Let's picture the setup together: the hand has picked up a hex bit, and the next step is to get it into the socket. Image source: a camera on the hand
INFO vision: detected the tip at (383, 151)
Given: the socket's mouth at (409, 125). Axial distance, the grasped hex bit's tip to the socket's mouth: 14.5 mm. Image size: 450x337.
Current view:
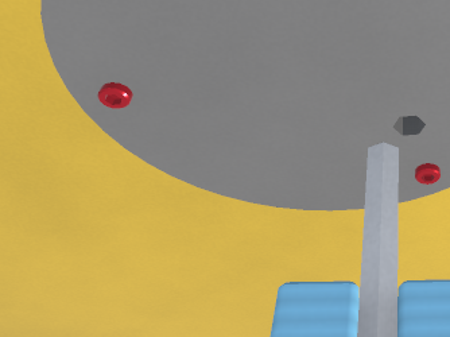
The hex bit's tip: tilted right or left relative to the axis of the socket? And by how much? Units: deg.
0°

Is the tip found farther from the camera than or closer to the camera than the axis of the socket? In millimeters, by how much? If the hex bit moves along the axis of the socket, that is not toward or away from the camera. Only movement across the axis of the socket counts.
Closer, 11.7 mm

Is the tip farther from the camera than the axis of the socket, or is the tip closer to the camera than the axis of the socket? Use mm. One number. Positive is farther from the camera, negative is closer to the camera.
-11.7

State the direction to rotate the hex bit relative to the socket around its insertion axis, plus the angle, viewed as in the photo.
clockwise, 22°

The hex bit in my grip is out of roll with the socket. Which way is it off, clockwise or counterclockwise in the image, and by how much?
Counterclockwise, by 22°.

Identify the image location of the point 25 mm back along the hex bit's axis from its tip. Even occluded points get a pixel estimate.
(377, 321)

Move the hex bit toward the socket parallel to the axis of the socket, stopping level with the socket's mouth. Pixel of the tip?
(385, 82)

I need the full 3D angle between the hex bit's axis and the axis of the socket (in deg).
0°

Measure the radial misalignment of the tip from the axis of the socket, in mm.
12.5 mm
